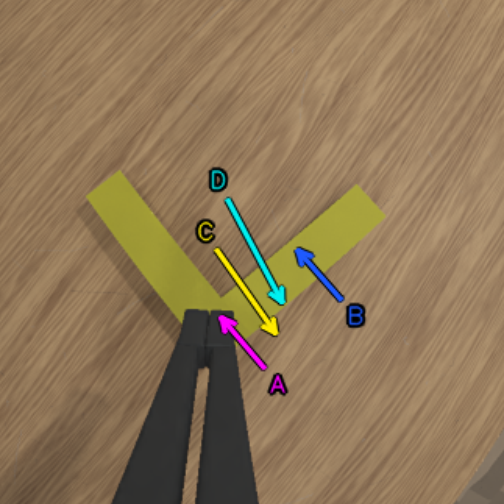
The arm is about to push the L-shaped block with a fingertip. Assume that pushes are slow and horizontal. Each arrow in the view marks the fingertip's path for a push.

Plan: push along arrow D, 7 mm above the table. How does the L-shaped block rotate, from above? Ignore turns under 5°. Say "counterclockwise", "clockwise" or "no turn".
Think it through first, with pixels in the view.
The push goes from [228, 200] to [282, 301].
In the view, it goes mostly down.
The center of mass is at [229, 263].
The push's line passes right of the center of mass.
Pushing down, right of the center of mass, turns it clockwise.
Answer: clockwise
